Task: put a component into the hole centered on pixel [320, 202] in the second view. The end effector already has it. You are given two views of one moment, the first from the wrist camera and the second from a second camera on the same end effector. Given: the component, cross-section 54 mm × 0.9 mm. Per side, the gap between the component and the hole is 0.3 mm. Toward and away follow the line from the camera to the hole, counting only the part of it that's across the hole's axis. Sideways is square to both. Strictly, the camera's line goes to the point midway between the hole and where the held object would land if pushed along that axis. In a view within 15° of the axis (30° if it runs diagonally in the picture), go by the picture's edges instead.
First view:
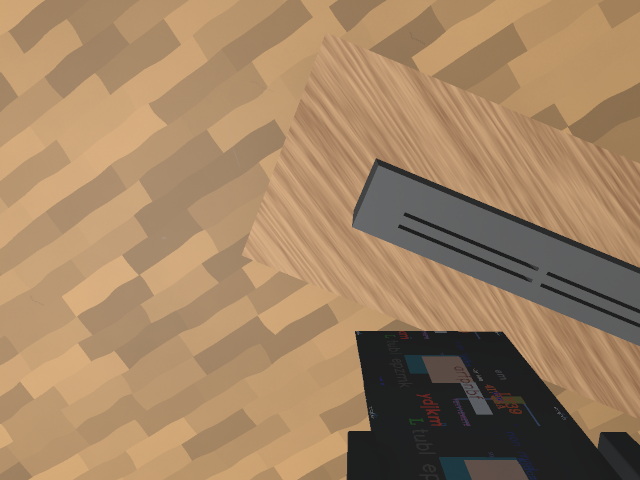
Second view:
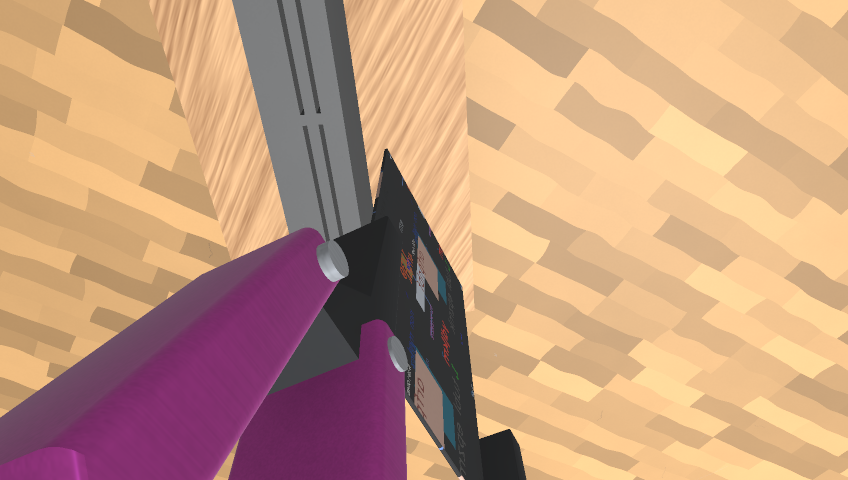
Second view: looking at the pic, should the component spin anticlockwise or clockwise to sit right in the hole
clockwise
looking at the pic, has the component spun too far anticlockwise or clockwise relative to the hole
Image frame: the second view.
anticlockwise
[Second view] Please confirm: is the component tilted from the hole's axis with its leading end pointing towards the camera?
no
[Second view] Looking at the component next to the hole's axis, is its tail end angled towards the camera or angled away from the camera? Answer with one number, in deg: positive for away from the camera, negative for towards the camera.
-5
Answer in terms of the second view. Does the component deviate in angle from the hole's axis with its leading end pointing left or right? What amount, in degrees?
right, 1°
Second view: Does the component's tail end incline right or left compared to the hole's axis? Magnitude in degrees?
left, 1°
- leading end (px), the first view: (428, 332)
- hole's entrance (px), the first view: (471, 241)
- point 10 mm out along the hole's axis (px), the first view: (477, 248)
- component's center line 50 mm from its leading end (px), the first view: (467, 411)
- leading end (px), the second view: (425, 222)
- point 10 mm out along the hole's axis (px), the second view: (315, 218)
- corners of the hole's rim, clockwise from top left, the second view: (303, 128), (307, 128), (335, 266), (331, 267)
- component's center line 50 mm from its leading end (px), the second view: (426, 313)
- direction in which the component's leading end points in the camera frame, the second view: [0.00, -0.47, 0.88]
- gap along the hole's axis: 12.4 mm
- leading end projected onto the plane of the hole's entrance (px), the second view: (425, 202)
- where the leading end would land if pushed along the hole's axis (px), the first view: (424, 319)
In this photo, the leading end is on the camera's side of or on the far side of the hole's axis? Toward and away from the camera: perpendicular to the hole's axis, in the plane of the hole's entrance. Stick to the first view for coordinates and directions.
far side
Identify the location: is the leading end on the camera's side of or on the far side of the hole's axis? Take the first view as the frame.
far side
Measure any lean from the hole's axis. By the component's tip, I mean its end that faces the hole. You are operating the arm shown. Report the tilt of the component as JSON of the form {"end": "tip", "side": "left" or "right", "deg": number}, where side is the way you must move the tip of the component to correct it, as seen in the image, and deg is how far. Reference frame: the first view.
{"end": "tip", "side": "right", "deg": 3}
